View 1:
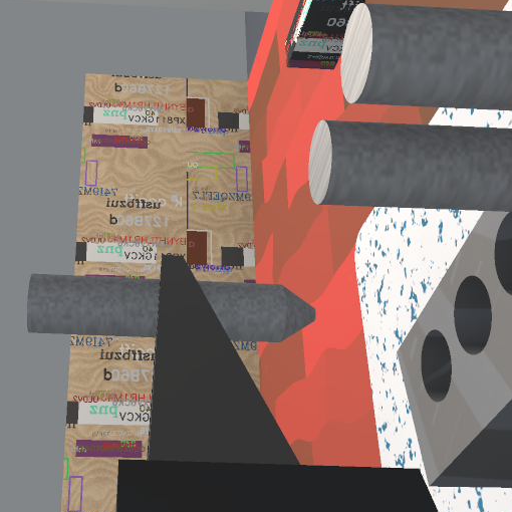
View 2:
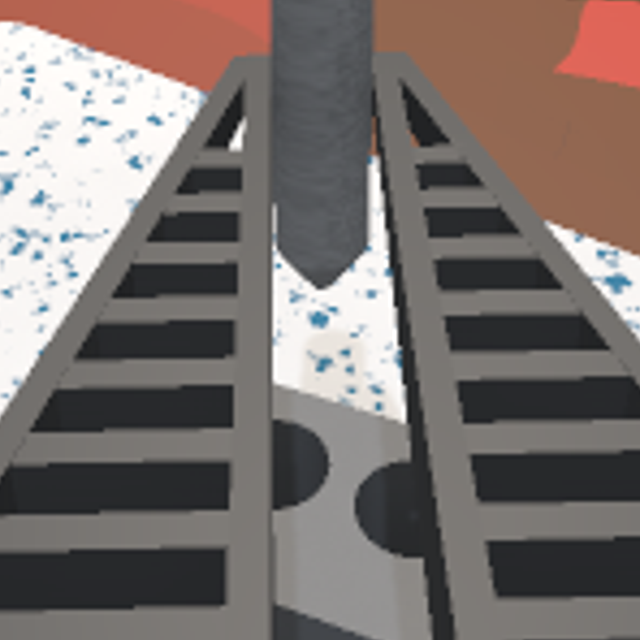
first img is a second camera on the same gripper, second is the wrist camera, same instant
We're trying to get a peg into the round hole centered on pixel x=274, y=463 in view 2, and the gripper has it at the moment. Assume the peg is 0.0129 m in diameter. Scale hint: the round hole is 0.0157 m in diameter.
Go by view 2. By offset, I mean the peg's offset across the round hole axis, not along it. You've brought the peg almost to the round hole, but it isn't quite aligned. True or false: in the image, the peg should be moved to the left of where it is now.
True
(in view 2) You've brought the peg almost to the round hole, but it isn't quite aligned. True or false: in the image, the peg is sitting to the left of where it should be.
False
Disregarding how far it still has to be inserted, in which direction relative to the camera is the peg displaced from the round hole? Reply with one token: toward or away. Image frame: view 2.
away
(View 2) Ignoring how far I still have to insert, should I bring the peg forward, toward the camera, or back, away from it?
I should bring it forward.
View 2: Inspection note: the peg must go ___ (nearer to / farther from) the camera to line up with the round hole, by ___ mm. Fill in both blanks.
Nearer to, 8.1 mm
